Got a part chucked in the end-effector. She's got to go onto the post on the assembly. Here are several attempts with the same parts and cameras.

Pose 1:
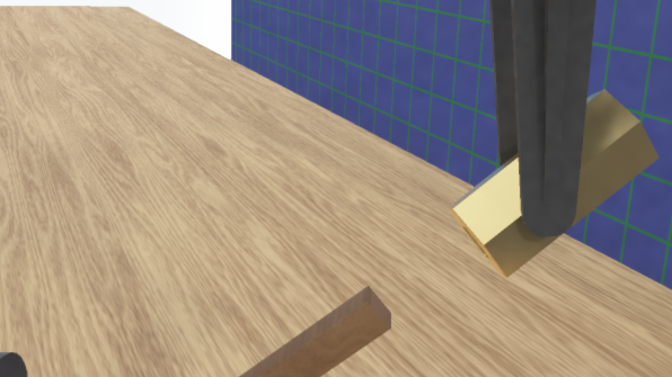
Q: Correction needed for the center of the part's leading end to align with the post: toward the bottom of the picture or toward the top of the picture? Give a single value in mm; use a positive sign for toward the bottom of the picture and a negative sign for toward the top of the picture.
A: -1
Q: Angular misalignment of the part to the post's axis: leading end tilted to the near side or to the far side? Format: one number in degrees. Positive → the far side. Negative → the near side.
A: -12
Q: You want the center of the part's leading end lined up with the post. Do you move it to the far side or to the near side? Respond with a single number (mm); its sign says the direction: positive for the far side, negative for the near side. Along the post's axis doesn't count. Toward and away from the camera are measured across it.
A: +2
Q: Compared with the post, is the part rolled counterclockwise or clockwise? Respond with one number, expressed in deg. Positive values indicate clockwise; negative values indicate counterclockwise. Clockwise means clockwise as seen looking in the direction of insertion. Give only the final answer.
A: +13
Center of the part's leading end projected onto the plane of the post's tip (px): (378, 309)

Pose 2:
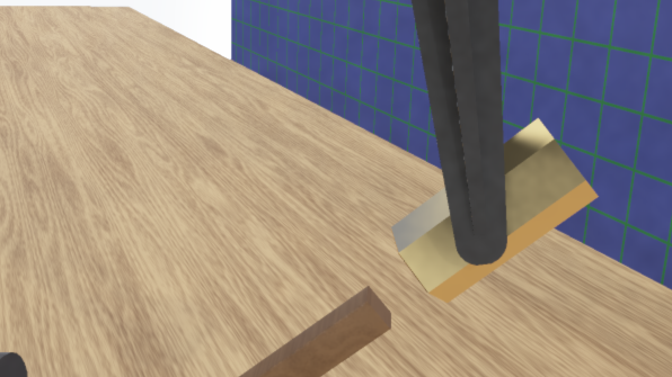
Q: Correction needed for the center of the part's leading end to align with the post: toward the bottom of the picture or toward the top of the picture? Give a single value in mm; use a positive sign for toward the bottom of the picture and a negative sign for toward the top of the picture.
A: +3
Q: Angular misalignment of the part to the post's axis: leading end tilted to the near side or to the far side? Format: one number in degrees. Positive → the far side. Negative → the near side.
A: 0
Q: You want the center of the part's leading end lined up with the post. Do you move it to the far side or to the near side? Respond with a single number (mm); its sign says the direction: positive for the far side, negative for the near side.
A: -3
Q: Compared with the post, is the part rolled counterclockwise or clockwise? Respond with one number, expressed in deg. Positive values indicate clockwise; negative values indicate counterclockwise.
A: -15
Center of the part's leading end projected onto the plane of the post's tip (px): (375, 295)

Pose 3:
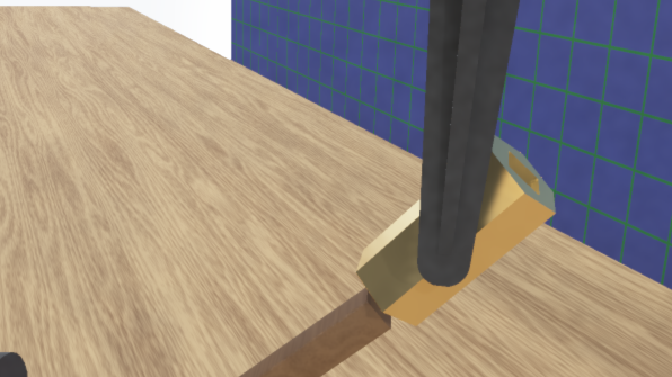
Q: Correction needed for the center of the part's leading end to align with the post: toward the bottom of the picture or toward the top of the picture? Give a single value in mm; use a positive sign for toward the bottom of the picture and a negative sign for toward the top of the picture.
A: +2
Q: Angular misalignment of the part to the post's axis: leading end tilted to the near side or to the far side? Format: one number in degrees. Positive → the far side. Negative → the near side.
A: +12
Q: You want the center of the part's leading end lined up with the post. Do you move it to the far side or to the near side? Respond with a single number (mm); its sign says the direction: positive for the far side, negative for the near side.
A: -1
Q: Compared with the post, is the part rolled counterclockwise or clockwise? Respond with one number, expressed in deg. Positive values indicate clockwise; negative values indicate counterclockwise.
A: 0
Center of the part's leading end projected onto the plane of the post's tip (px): (374, 297)

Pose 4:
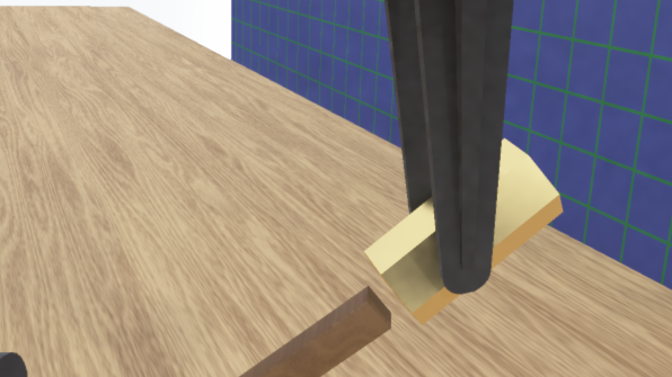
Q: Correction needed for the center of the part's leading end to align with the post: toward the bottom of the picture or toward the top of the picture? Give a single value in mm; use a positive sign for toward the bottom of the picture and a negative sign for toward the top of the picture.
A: +2
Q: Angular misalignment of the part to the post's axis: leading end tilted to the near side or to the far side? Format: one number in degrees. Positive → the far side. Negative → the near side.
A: -13
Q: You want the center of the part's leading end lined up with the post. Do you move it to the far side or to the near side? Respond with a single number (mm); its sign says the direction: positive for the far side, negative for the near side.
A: -1
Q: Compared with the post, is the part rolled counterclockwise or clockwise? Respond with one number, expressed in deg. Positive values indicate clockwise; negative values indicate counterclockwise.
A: -19
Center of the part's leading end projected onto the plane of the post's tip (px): (375, 300)

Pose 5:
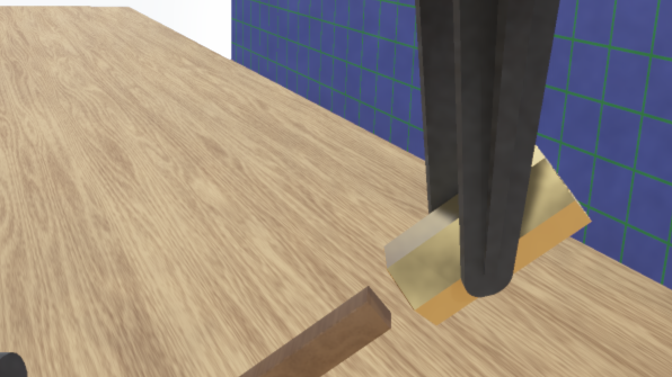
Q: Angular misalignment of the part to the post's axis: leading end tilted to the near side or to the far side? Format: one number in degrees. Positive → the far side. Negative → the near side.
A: 0
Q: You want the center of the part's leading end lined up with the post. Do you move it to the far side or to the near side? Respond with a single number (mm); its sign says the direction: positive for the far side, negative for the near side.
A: -1
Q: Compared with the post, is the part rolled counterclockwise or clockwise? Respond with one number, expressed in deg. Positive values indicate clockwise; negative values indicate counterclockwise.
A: -7
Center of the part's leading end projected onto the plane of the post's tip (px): (380, 306)

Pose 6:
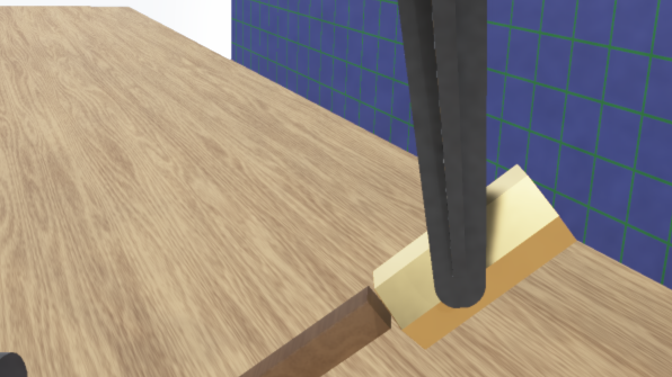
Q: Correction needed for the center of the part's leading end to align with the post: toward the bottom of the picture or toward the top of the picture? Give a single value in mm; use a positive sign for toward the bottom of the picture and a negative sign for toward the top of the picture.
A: -3
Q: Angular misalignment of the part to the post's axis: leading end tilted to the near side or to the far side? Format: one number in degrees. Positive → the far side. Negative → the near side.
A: -4
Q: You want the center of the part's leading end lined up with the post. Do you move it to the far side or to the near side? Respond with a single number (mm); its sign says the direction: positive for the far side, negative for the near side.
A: -1
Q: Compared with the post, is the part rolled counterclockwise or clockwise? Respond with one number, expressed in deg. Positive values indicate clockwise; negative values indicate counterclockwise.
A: 0
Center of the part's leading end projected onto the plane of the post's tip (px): (387, 317)

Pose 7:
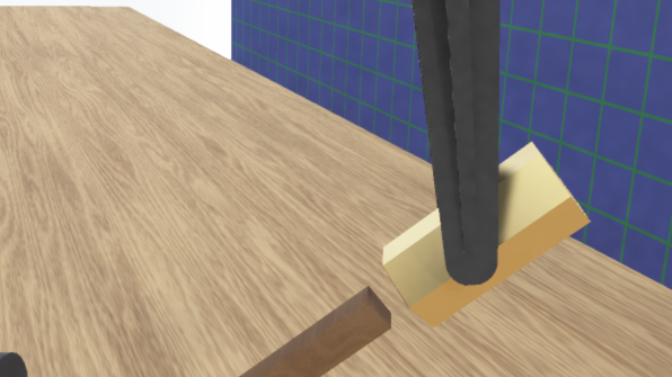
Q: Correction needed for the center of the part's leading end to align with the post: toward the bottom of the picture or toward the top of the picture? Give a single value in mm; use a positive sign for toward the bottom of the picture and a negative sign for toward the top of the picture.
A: 0
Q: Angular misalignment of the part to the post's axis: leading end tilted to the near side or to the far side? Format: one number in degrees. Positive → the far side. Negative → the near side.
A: 0
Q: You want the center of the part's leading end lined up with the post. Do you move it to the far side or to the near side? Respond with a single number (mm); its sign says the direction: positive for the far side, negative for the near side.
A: 0
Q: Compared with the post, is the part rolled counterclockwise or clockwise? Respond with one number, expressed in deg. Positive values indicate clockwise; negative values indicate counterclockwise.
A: 0
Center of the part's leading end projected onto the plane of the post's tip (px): (379, 306)

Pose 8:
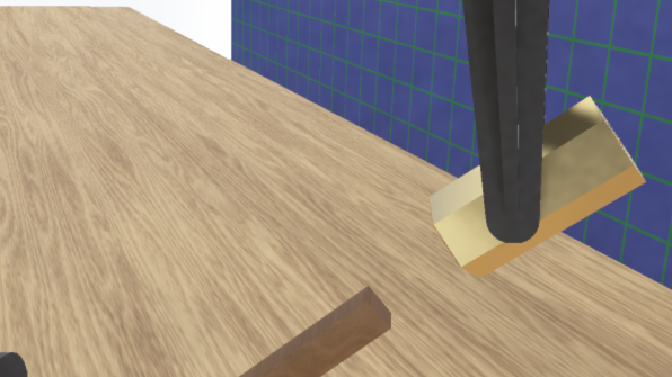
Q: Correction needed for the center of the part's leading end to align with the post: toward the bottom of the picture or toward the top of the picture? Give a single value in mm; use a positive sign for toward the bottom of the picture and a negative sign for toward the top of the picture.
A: +3
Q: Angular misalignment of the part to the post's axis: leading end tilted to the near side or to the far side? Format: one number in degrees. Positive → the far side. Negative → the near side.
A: +5
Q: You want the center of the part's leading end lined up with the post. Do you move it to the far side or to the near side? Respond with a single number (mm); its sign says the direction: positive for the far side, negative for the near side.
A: -2
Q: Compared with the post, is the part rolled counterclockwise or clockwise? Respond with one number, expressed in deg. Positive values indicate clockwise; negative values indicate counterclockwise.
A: -14
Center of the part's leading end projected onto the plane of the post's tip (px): (373, 294)
